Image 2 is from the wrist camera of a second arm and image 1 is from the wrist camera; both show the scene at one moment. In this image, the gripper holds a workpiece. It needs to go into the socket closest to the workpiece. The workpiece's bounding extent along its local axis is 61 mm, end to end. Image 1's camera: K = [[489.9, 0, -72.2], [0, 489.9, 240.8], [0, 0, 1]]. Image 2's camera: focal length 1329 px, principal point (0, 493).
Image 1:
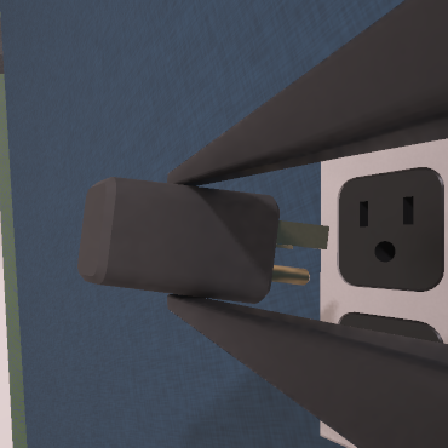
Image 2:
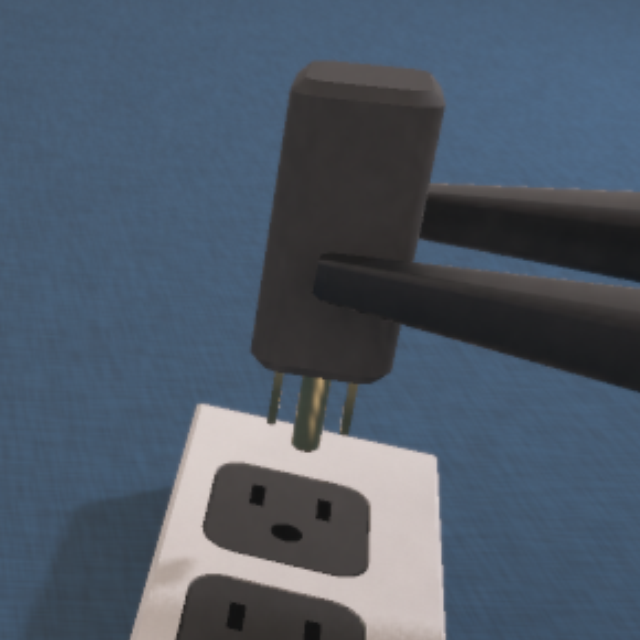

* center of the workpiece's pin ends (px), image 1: (307, 256)
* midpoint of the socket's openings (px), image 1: (384, 230)
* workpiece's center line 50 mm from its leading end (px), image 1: (128, 234)
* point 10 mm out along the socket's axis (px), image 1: (350, 230)
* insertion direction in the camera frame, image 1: [1.00, 0.02, 0.05]
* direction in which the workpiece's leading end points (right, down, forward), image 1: [0.99, 0.12, -0.03]
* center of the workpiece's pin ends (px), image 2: (306, 435)
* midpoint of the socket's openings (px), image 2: (288, 516)
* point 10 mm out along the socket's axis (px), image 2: (301, 471)
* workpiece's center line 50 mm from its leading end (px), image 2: (357, 145)
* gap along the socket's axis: 2.16 cm
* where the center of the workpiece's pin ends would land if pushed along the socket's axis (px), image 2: (278, 536)
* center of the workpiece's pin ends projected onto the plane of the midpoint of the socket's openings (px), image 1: (380, 257)
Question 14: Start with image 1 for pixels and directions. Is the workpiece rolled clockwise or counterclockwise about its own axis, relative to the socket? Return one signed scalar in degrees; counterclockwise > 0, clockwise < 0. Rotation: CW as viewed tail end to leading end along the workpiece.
-1
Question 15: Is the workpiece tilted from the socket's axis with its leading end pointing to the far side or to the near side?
near side
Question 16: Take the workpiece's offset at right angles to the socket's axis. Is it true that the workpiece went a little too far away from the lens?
Yes
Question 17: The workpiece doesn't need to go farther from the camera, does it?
No, it doesn't.
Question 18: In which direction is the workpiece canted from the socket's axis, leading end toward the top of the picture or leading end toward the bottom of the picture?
down
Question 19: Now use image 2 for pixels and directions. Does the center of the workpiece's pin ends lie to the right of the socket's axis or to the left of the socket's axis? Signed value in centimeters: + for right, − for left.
-0.09
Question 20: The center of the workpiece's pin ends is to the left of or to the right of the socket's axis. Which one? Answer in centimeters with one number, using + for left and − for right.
0.09
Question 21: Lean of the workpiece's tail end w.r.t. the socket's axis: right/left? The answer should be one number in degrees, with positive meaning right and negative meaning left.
-5
